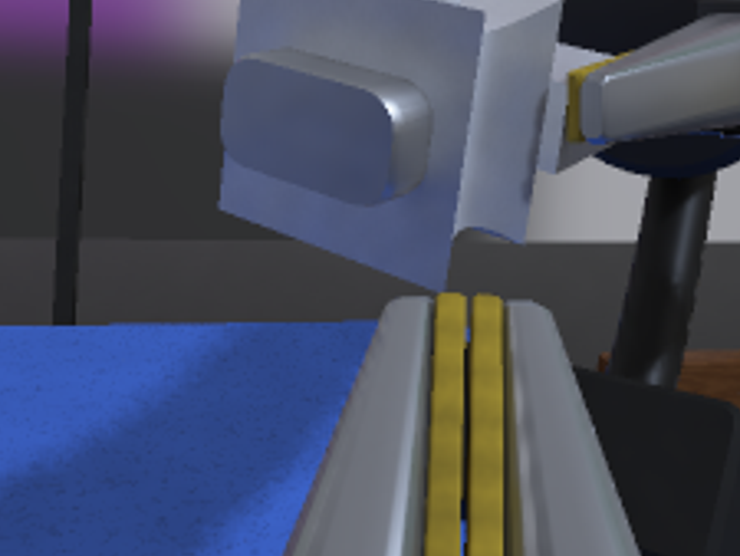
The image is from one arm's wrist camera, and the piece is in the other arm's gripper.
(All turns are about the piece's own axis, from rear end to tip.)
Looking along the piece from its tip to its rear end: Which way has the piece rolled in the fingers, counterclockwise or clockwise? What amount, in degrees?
9.9° clockwise
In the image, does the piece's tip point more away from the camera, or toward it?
Toward
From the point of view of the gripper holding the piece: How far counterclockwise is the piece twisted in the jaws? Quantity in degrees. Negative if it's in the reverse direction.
9.9
